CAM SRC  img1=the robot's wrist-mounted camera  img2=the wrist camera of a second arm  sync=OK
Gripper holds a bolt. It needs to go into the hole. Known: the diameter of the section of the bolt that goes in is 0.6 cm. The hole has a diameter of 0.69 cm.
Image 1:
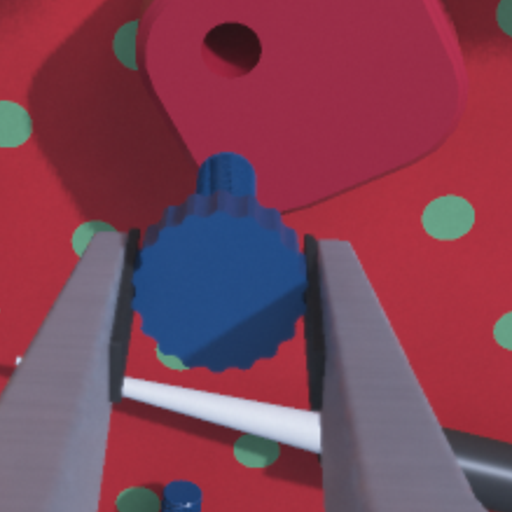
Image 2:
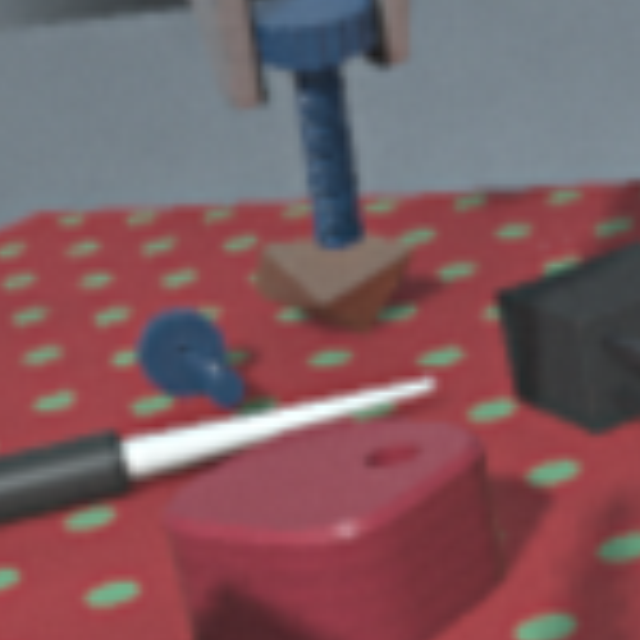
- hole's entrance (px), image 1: [231, 50]
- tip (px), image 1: [226, 178]
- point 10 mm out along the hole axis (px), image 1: [229, 88]
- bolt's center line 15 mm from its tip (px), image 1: [223, 233]
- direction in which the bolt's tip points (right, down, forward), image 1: [0.09, -0.39, 0.91]
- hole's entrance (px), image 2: [392, 455]
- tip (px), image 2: [340, 239]
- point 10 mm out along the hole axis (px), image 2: [376, 377]
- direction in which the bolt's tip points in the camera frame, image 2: [0.16, 0.96, 0.24]
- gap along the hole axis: 26.8 mm
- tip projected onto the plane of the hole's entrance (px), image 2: [386, 451]
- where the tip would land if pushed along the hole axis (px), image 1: [230, 64]
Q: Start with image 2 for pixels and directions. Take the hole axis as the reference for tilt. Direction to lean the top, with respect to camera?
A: Away from the camera.
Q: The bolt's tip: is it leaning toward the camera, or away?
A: away
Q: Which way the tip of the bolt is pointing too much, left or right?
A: It points too much to the left.
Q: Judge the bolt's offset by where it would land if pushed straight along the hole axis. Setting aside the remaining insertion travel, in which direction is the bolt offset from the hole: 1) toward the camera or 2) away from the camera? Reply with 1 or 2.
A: 2
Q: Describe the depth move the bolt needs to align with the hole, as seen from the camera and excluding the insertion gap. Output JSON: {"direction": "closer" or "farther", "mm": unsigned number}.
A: {"direction": "closer", "mm": 1.6}
